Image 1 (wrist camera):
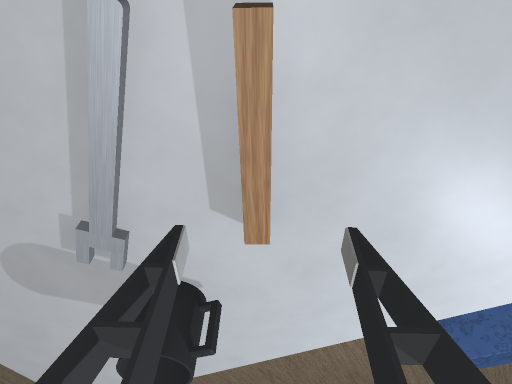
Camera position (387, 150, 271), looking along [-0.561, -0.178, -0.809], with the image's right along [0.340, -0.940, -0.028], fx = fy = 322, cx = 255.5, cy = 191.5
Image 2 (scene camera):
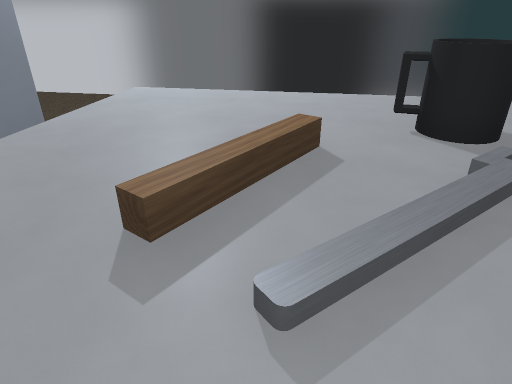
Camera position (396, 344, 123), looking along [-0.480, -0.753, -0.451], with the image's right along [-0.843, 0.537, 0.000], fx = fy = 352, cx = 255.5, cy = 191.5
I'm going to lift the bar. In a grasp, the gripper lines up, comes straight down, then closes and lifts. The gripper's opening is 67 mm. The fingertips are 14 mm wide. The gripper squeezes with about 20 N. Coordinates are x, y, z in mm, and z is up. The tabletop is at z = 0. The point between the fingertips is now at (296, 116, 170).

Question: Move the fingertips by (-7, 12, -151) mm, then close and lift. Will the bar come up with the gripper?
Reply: Yes
